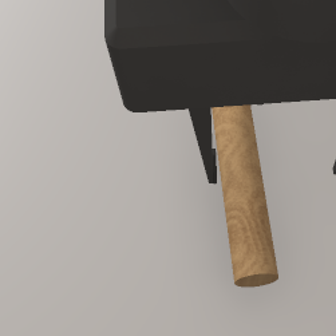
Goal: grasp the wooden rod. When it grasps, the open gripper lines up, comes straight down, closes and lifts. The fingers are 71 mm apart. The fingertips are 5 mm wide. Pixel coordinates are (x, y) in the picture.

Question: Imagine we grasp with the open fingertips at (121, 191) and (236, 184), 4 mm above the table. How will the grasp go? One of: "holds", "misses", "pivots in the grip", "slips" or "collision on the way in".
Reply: collision on the way in
